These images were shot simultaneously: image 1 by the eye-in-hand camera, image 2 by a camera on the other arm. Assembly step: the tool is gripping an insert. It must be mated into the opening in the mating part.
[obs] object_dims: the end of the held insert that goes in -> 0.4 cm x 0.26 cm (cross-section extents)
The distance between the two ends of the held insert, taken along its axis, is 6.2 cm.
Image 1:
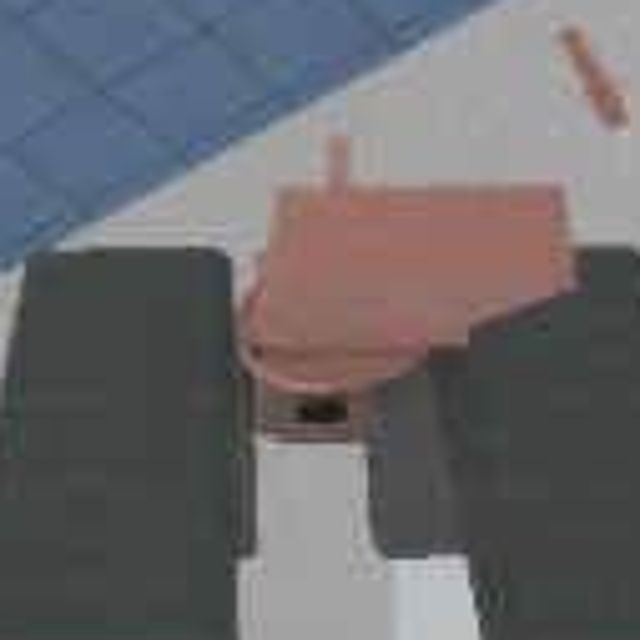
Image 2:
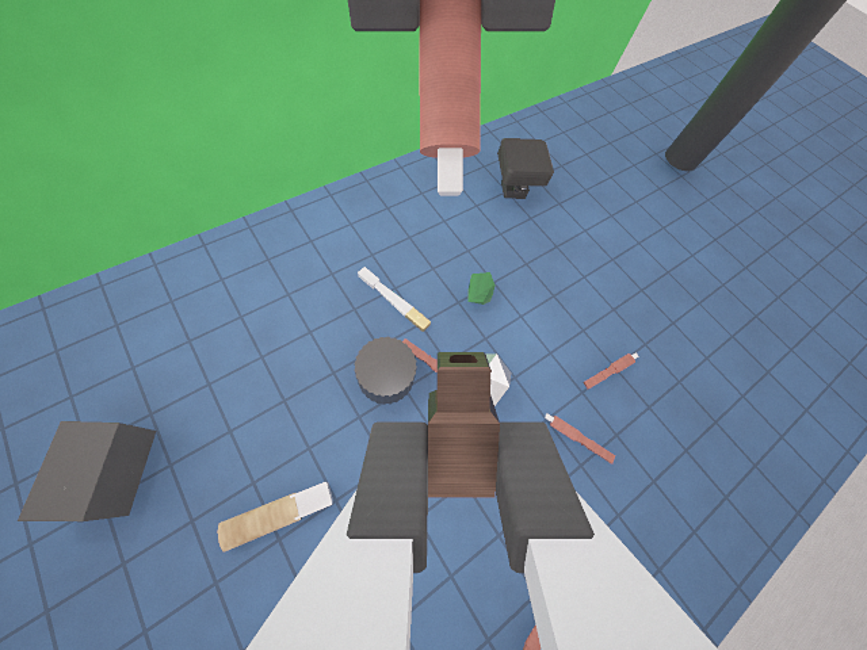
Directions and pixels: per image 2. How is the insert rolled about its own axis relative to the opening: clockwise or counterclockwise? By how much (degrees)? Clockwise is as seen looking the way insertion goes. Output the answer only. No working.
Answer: Clockwise, 0.6°

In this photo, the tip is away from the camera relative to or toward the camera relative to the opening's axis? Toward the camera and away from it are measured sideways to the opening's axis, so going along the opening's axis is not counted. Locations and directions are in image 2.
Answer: Away

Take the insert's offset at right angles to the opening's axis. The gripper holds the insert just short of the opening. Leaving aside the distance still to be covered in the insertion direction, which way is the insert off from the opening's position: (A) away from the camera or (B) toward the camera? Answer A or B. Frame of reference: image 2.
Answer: A

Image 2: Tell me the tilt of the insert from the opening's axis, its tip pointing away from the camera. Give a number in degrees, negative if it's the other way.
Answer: -12.9

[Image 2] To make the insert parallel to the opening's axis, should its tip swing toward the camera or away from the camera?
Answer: Away

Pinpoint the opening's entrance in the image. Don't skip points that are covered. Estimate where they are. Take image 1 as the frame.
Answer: (320, 403)

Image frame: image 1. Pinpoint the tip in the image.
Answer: (308, 347)

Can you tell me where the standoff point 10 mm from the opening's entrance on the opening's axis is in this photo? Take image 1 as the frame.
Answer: (329, 433)

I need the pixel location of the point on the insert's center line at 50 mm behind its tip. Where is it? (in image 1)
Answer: (377, 280)

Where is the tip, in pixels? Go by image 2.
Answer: (449, 193)

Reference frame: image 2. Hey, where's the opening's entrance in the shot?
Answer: (462, 358)

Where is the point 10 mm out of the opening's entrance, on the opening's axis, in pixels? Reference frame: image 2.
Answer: (464, 297)

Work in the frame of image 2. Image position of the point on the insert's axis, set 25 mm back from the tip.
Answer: (450, 27)

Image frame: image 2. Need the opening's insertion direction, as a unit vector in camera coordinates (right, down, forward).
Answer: [0.00, 0.95, 0.31]

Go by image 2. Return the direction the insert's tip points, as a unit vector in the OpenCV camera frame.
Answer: [0.00, 1.00, 0.09]

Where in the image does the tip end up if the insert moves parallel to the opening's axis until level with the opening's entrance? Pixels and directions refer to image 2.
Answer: (447, 338)

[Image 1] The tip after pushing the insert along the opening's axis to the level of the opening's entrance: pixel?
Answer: (293, 291)
